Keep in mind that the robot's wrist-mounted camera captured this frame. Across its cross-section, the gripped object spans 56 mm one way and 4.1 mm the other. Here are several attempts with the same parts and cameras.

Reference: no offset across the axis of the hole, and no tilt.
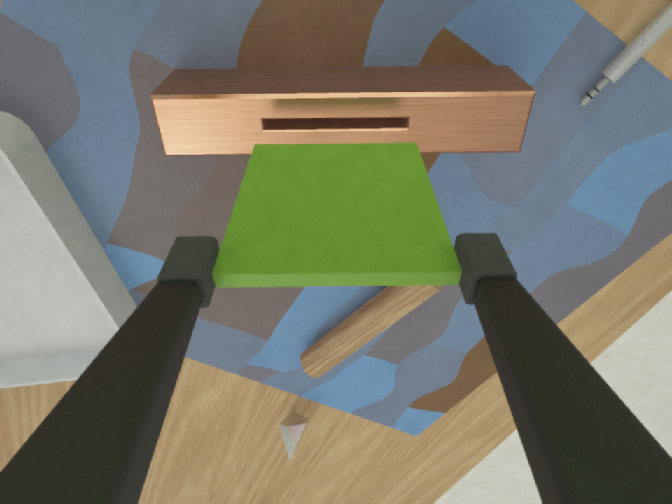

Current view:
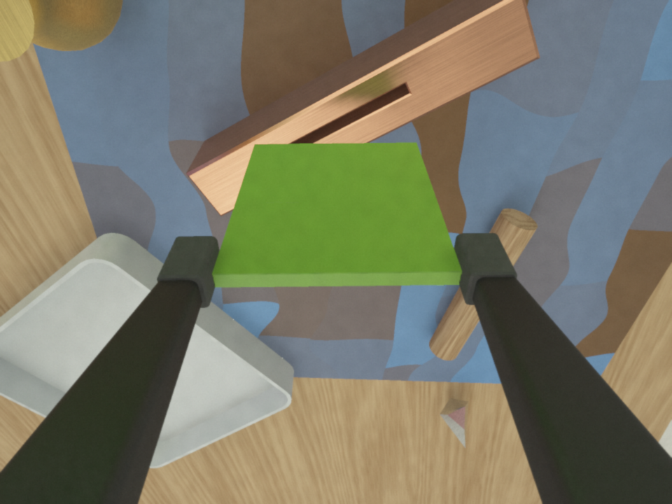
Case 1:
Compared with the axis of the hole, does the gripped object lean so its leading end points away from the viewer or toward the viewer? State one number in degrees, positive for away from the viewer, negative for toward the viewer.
0
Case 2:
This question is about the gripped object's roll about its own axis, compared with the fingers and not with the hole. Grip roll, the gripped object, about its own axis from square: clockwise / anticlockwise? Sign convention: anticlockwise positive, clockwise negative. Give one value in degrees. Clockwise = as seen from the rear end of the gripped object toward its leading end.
0

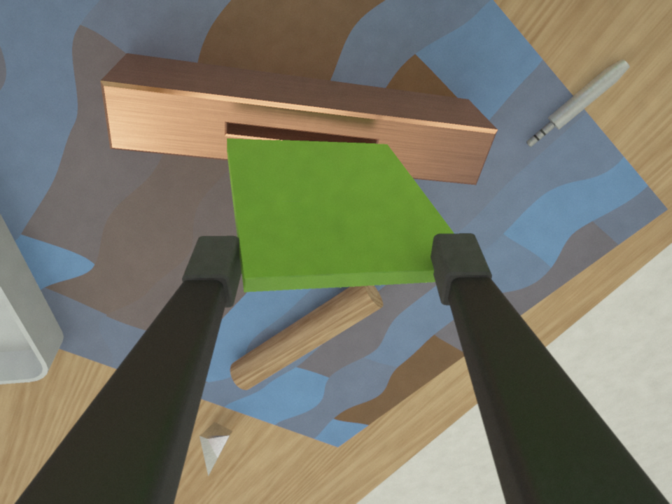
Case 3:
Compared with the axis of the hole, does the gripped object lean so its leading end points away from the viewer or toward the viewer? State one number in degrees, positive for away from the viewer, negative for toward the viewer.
-1
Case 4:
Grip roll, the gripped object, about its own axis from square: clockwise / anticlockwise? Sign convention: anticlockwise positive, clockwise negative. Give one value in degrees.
-9

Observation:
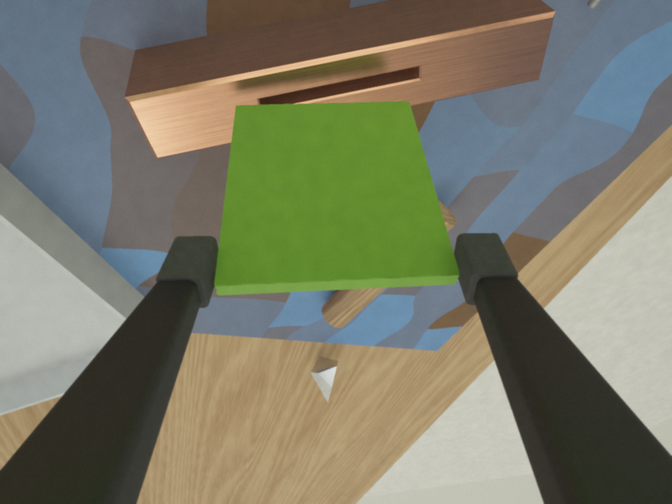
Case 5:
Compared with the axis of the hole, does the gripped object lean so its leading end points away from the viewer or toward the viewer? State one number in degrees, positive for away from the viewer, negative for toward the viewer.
-1
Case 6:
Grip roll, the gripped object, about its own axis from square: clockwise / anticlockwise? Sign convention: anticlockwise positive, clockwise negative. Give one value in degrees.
-1

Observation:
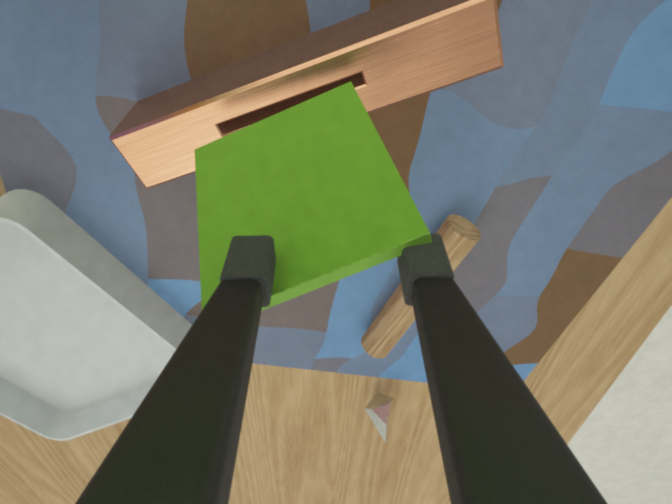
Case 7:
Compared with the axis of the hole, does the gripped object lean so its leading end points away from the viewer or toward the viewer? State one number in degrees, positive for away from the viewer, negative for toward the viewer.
-4
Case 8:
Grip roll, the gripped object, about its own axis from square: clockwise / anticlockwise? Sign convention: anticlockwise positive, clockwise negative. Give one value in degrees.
18

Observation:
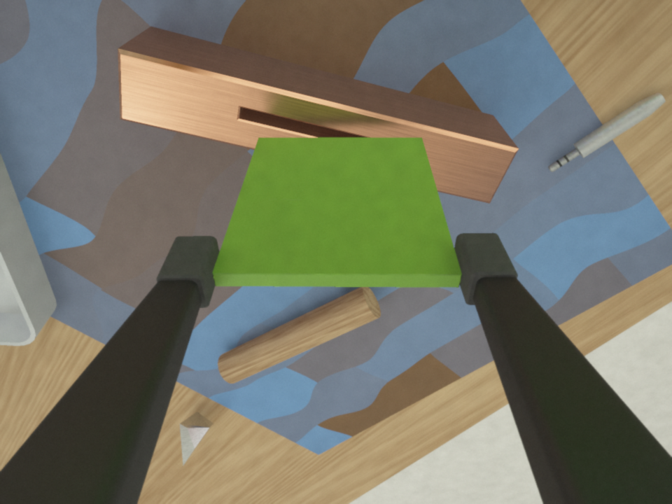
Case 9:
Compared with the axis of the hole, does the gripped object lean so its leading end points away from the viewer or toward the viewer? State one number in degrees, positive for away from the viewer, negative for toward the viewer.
-2
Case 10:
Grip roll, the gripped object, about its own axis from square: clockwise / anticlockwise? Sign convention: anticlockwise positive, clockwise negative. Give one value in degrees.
0

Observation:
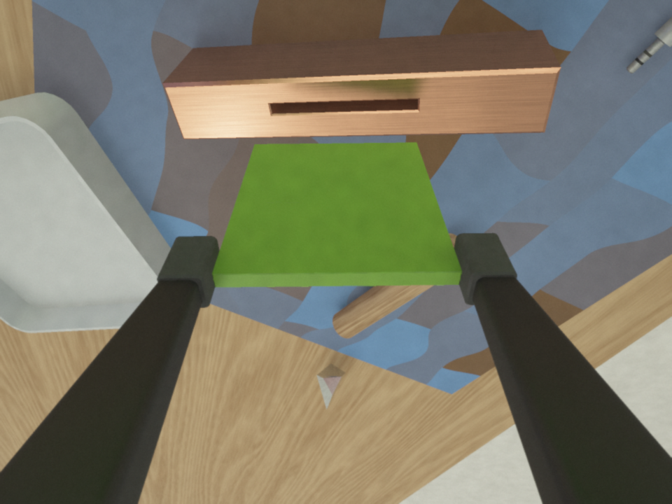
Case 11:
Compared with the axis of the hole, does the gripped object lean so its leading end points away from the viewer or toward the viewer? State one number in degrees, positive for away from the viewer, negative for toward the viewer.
10
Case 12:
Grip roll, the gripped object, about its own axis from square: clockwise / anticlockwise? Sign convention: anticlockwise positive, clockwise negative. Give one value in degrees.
0

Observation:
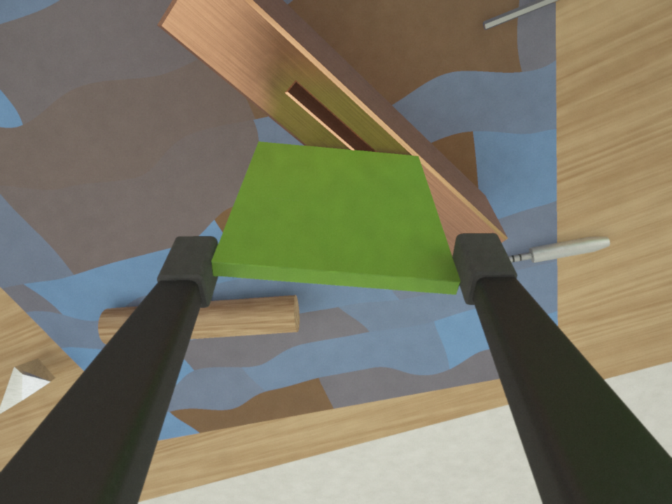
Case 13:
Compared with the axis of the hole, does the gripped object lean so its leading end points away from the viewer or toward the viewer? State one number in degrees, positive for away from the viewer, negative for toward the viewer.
2
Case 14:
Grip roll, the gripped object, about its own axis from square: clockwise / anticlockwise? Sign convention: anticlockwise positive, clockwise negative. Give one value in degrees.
-6
